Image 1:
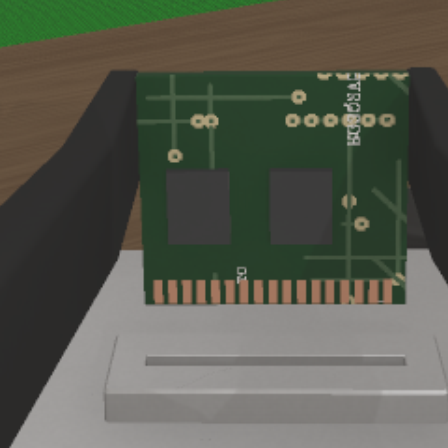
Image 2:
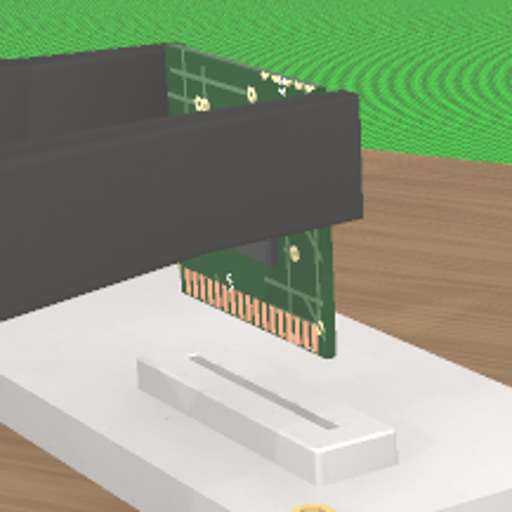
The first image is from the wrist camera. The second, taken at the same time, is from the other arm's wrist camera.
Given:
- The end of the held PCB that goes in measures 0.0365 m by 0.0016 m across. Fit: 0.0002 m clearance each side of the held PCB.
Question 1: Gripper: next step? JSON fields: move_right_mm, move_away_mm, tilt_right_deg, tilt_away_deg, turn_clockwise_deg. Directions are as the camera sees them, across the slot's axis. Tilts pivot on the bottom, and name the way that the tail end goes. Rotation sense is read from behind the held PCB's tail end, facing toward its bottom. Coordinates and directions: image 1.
{"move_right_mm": 0.0, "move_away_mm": 0.1, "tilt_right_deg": 0, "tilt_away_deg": 0, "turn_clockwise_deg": 0}
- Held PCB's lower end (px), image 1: (274, 302)
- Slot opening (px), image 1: (275, 360)
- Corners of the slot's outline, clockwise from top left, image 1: (147, 355), (404, 355), (406, 365), (145, 364)
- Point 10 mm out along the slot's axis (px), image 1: (274, 296)
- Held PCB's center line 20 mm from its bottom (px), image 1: (273, 170)
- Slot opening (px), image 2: (259, 389)
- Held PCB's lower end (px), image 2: (255, 324)
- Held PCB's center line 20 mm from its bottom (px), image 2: (247, 175)
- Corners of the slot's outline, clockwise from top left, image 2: (185, 356), (197, 353), (341, 426), (328, 429)
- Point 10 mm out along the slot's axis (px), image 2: (255, 318)
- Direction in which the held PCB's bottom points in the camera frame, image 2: [0.00, 0.91, 0.41]
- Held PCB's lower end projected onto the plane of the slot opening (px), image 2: (259, 389)
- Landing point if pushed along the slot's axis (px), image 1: (275, 360)
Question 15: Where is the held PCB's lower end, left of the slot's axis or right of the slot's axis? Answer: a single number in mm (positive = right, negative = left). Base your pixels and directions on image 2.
-0.1
